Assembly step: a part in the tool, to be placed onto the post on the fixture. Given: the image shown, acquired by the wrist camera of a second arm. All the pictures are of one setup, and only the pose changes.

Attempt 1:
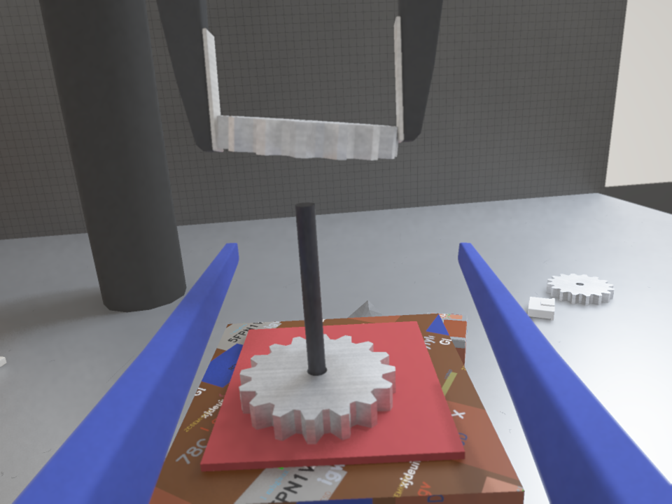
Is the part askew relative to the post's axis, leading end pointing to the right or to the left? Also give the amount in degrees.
left, 7°
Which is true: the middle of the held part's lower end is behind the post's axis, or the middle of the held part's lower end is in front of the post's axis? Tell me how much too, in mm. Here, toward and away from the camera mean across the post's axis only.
behind, 1.9 mm
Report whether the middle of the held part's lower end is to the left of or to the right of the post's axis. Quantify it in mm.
right, 2.0 mm
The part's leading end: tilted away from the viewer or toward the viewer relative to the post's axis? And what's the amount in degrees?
toward, 2°
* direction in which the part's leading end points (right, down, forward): [-0.06, 0.96, 0.27]

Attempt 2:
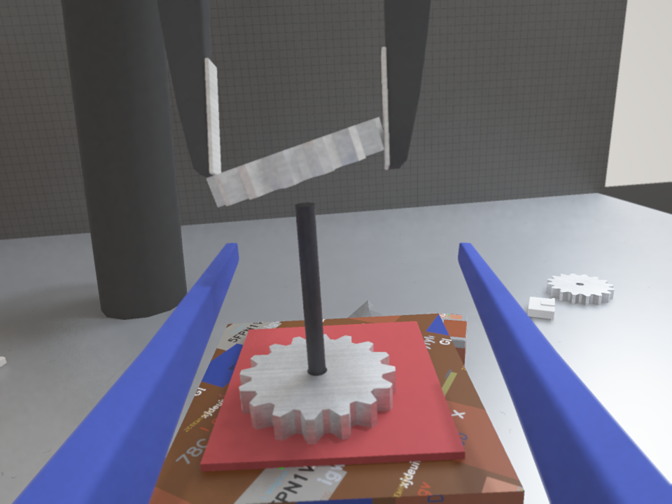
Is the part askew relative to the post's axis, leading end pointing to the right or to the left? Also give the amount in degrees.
right, 16°
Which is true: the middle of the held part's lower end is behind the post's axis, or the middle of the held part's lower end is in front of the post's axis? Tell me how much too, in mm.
in front, 0.3 mm
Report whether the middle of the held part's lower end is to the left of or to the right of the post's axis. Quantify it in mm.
0.0 mm
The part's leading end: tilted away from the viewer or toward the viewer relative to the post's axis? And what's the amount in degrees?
toward, 5°
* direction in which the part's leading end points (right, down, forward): [0.33, 0.92, 0.23]

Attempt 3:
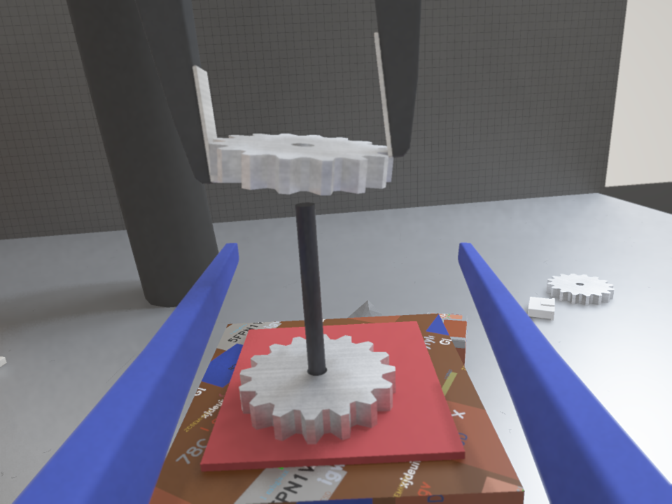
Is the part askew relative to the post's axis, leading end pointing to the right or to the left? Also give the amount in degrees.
left, 6°
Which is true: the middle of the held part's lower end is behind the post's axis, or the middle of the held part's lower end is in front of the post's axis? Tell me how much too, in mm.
in front, 0.3 mm
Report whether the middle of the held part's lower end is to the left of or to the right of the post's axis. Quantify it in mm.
left, 0.2 mm
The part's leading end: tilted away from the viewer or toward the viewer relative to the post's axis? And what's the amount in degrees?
away, 3°
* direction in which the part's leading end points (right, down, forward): [-0.06, 0.94, 0.35]

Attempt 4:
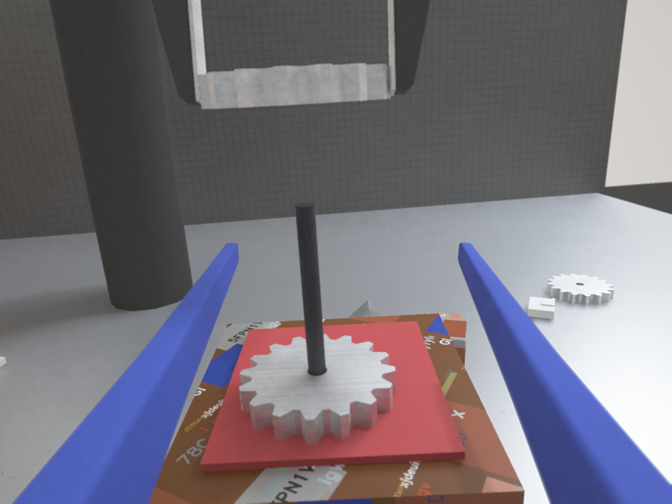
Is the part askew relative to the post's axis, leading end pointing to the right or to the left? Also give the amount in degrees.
0°
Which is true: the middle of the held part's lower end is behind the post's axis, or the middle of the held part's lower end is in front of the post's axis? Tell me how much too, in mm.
0.0 mm
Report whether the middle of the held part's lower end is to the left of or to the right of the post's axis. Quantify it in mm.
0.0 mm
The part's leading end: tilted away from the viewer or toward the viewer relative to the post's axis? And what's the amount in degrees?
0°
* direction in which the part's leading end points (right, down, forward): [0.05, 0.95, 0.31]

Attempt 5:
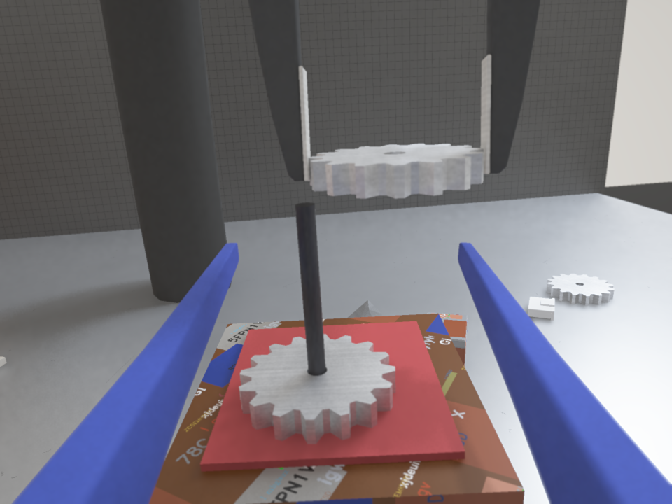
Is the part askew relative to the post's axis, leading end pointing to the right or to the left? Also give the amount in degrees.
0°
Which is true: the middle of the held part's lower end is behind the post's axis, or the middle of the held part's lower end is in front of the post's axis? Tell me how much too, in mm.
behind, 6.0 mm
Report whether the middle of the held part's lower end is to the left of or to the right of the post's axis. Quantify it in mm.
right, 26.5 mm
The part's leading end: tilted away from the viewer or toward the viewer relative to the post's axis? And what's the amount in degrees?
0°
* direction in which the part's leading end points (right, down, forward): [0.06, 0.95, 0.31]

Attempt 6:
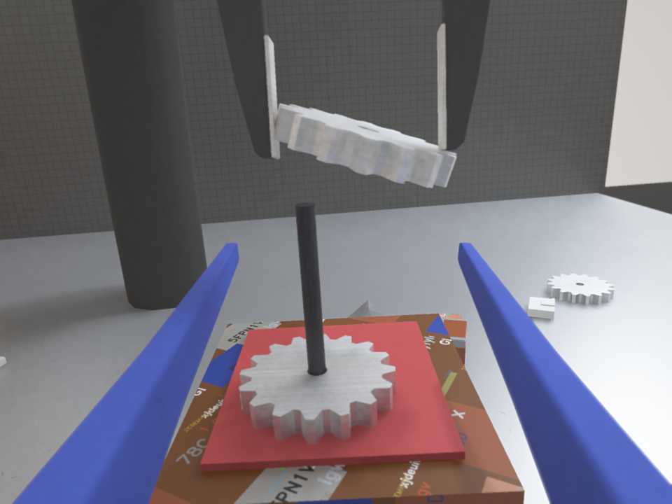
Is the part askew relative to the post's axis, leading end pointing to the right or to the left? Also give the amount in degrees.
left, 18°
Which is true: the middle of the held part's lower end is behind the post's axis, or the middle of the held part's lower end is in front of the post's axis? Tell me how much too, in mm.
in front, 0.3 mm
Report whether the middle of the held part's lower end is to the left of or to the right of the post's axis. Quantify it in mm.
right, 16.4 mm
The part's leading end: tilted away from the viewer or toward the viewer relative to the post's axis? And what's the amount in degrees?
away, 2°
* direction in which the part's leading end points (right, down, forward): [-0.26, 0.91, 0.33]

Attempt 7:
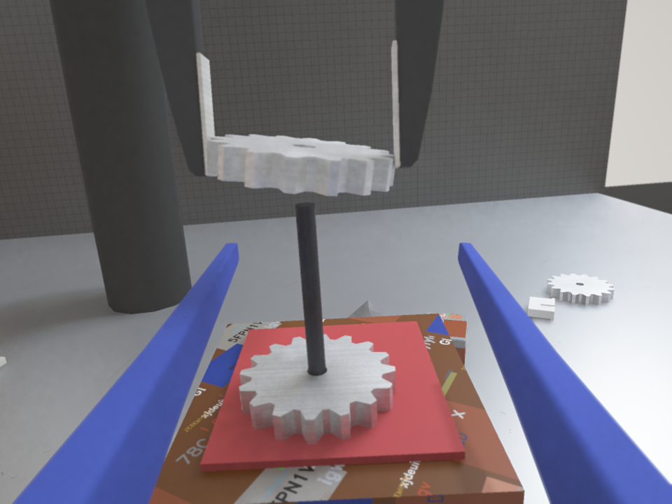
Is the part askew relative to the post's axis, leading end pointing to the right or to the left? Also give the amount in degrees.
left, 8°
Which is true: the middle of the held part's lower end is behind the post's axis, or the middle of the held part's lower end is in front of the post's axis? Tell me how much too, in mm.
in front, 3.6 mm
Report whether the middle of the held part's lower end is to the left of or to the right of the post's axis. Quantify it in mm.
left, 0.3 mm
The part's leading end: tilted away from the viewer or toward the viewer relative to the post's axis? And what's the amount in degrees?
away, 1°
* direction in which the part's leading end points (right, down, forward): [-0.10, 0.94, 0.32]

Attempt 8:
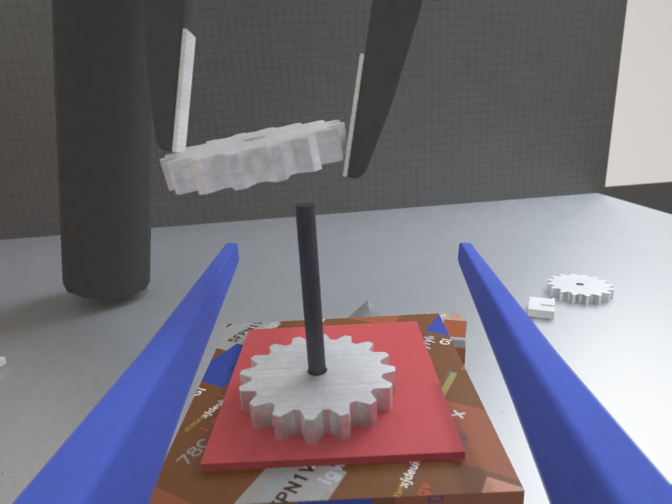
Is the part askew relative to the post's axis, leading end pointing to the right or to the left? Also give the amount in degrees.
right, 7°
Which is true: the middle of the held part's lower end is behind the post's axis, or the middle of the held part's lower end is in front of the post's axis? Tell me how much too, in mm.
in front, 0.1 mm
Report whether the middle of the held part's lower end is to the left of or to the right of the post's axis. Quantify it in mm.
left, 11.5 mm
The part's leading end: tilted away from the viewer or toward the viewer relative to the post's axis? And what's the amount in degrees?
away, 2°
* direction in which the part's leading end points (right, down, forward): [0.18, 0.92, 0.35]
